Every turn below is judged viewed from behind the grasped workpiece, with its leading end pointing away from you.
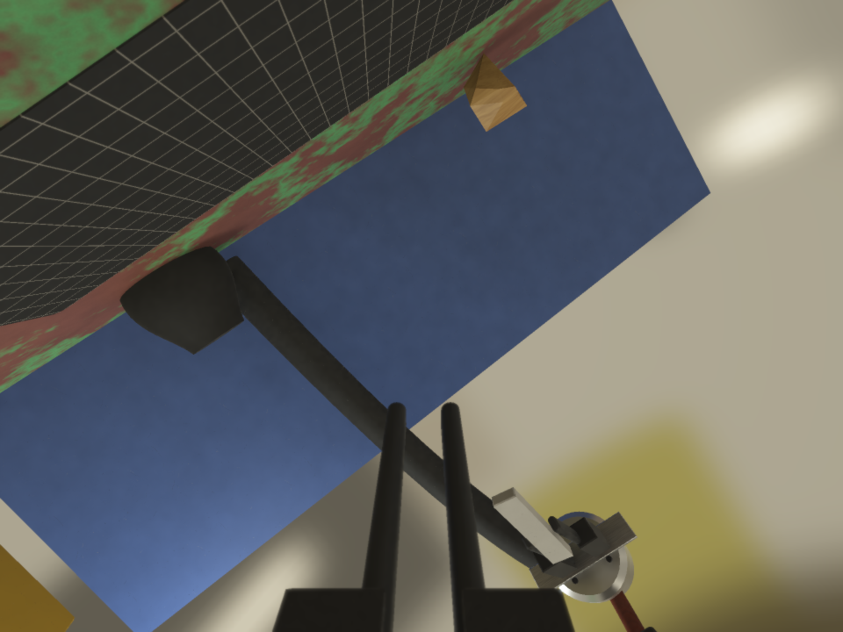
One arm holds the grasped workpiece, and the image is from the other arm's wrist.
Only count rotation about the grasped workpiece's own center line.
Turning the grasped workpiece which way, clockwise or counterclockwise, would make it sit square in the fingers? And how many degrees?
10° clockwise
